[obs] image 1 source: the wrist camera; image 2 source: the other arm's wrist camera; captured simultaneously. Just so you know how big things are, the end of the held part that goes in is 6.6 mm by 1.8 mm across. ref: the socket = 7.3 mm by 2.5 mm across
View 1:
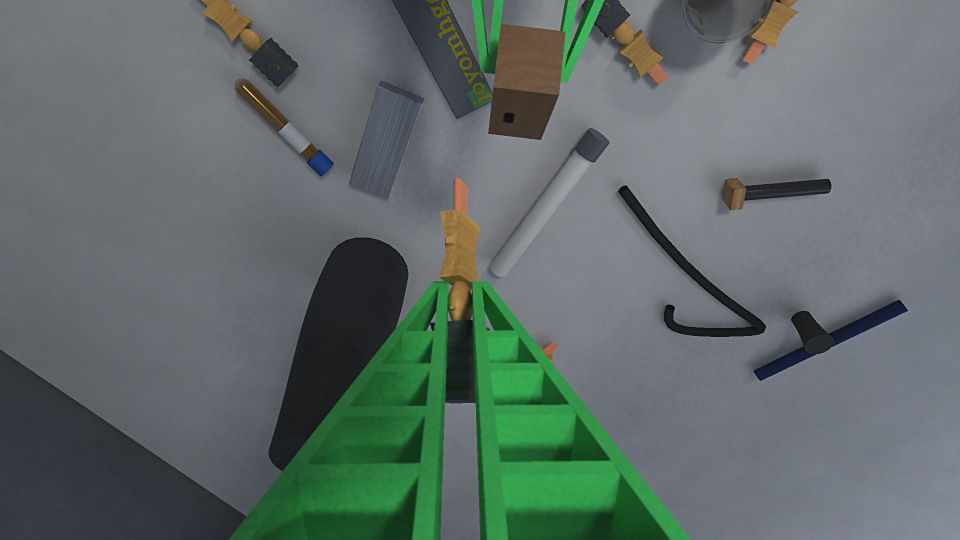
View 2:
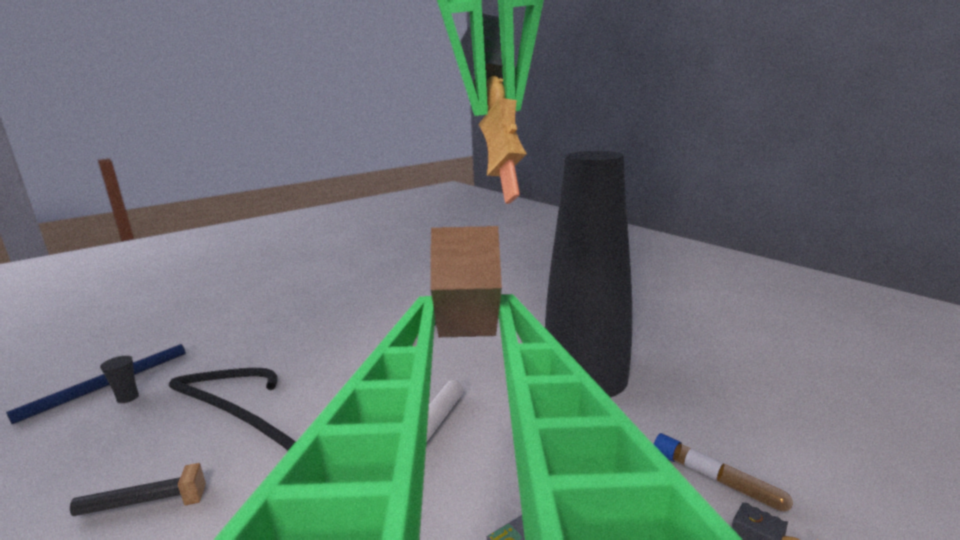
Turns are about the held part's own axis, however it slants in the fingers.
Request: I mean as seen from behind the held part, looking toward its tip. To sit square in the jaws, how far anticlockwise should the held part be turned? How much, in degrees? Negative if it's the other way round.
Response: -23.2
